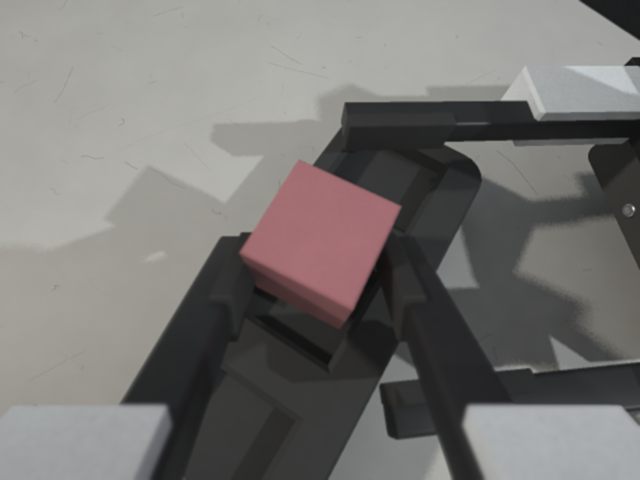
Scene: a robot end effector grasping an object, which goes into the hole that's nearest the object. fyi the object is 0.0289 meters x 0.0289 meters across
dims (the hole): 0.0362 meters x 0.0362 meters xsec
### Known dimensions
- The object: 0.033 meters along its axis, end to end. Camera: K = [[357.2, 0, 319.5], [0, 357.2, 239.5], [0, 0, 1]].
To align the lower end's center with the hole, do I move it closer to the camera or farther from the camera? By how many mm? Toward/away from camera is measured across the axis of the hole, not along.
4.4 mm closer
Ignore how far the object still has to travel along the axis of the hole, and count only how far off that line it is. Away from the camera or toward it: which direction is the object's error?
Away from the camera.
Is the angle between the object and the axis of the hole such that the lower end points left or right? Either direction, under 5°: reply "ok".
ok
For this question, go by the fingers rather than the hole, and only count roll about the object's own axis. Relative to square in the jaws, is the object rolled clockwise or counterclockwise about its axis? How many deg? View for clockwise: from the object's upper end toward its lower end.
27° clockwise
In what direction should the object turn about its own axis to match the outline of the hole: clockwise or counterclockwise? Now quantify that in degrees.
5° clockwise
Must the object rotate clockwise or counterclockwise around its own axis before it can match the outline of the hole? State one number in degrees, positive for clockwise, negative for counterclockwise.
+5
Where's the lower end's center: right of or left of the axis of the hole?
Right
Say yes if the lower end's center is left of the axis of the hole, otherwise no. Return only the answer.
No
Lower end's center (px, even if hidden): (318, 268)
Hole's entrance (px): (310, 288)
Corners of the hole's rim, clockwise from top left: (295, 222), (381, 272), (328, 365), (236, 304)
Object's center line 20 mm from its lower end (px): (321, 247)
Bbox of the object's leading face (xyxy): [259, 215, 374, 327]
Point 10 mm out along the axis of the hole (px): (310, 280)
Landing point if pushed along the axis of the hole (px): (318, 276)
